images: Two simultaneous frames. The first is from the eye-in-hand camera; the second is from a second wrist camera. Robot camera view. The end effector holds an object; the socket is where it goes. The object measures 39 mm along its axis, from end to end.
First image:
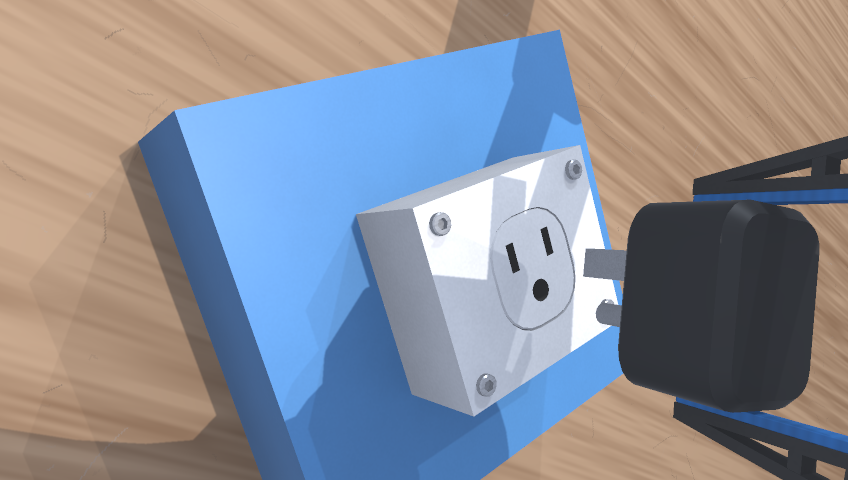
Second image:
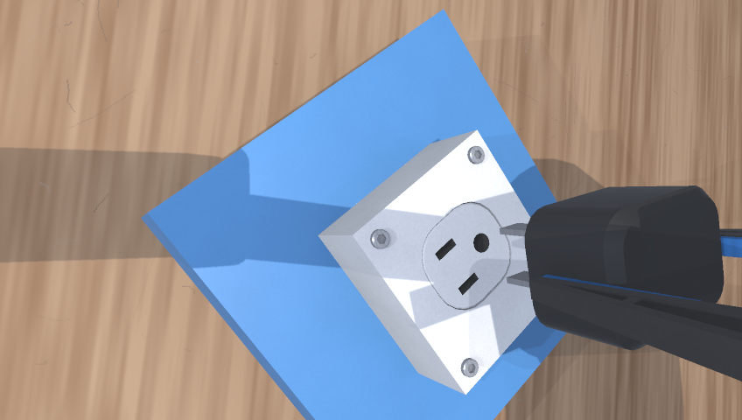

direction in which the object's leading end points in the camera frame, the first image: [-0.49, -0.03, 0.87]
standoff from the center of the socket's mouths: 20.3 mm
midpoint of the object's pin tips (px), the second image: [525, 247]
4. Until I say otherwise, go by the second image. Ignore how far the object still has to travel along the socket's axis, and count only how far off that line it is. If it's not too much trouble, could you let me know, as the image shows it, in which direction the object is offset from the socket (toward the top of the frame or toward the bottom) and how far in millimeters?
Toward the top of the frame, 2.7 mm
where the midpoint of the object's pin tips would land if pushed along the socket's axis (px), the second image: [477, 246]
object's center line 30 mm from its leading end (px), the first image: [726, 302]
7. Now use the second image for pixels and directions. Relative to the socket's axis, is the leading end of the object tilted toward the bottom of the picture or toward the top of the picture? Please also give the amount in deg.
up, 4°
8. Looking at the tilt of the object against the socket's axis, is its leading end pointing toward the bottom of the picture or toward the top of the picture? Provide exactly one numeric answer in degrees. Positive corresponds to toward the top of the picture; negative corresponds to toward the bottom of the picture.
4
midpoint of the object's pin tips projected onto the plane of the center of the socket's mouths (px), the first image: [539, 283]
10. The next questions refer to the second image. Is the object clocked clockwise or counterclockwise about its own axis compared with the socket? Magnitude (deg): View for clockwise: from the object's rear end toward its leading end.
clockwise, 25°
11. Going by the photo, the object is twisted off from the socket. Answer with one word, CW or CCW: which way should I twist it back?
CCW
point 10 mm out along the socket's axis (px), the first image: [565, 269]
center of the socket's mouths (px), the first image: [535, 268]
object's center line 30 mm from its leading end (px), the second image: [632, 260]
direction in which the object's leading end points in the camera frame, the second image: [-0.49, -0.03, 0.87]
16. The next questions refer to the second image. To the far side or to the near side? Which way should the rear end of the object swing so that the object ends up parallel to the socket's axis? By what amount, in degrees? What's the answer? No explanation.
near side, 4°
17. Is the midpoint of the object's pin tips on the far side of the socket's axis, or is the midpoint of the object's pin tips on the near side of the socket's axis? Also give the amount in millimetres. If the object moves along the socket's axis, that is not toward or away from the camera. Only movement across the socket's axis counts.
far side, 3.0 mm
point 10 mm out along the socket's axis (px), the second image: [490, 256]
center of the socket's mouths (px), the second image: [468, 255]
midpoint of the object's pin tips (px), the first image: [604, 287]
